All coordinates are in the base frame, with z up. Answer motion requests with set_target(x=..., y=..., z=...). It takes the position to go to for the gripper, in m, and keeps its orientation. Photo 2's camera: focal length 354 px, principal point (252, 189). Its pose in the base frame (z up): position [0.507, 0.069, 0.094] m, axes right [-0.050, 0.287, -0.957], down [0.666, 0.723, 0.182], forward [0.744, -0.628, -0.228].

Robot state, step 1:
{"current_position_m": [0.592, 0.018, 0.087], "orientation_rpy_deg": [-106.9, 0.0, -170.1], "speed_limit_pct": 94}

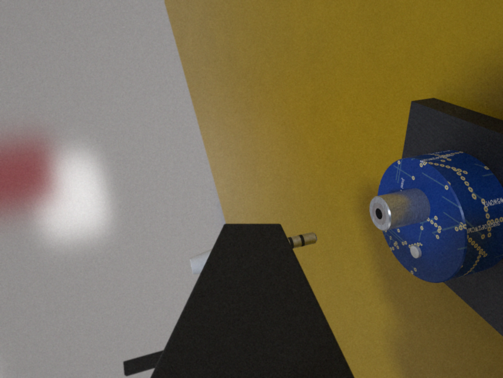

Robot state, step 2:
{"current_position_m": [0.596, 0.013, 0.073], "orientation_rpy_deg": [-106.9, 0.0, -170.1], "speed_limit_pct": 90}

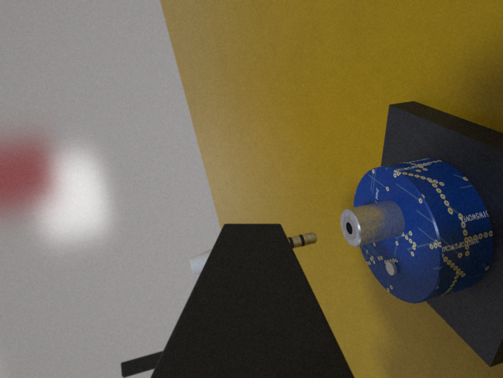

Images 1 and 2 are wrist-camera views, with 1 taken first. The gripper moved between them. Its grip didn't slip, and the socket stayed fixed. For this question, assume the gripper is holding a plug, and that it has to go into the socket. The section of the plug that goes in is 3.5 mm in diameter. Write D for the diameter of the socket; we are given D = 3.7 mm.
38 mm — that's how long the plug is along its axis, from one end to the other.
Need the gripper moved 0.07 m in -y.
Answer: set_target(x=0.596, y=-0.057, z=0.073)
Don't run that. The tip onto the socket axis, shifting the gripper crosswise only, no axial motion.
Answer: set_target(x=0.593, y=0.014, z=0.073)
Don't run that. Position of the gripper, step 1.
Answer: [0.592, 0.018, 0.087]
